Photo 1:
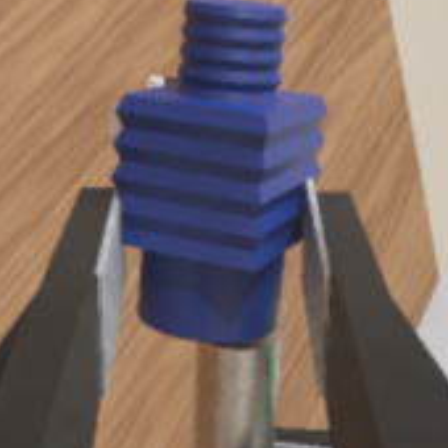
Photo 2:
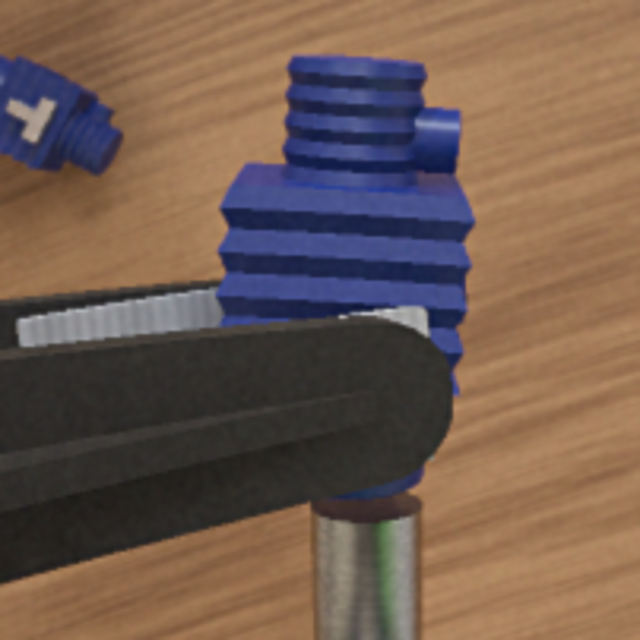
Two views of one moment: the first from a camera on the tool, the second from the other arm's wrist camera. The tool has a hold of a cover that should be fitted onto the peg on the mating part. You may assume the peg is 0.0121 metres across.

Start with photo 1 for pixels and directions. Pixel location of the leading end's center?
[207, 319]
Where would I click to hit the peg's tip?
[239, 332]
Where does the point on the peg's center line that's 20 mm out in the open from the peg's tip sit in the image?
[246, 198]
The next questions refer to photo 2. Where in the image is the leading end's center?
[331, 470]
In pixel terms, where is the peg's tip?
[366, 504]
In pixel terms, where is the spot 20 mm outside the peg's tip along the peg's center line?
[364, 320]
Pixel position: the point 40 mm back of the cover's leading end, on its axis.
[355, 99]
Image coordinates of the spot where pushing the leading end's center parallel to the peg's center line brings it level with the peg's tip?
[331, 495]
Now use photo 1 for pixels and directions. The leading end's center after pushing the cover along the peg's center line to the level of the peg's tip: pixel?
[206, 337]
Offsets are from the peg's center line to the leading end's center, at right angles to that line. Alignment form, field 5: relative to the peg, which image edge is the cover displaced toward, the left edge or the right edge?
Left edge
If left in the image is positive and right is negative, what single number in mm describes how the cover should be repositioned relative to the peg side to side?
-4.6 mm
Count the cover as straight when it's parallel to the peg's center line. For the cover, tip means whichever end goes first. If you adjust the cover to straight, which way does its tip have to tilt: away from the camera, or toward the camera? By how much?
Away from the camera, 4 degrees
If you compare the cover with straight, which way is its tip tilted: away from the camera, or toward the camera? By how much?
Toward the camera, 4 degrees
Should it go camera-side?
No.
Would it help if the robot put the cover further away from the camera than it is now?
Yes
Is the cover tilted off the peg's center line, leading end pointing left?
yes
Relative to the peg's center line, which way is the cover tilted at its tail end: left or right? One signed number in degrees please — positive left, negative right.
-2
